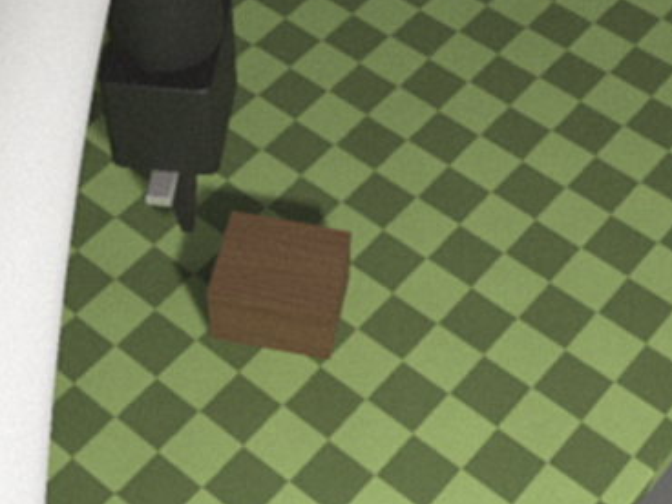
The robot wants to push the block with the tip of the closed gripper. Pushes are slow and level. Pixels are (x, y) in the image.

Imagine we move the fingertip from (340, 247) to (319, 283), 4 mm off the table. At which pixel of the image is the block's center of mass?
(280, 285)

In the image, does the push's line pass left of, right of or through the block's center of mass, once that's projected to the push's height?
Right of it

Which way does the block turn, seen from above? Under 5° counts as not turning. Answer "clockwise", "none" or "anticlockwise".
clockwise
